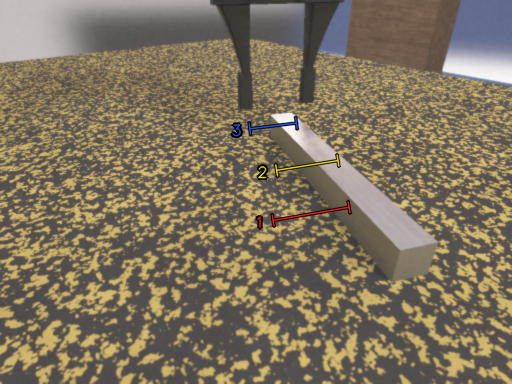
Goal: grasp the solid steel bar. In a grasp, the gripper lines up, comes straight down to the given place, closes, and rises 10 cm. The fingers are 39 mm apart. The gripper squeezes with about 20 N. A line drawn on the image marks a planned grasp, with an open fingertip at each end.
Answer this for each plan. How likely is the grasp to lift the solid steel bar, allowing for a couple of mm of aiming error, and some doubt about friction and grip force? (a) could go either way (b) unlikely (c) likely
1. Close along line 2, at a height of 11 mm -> c
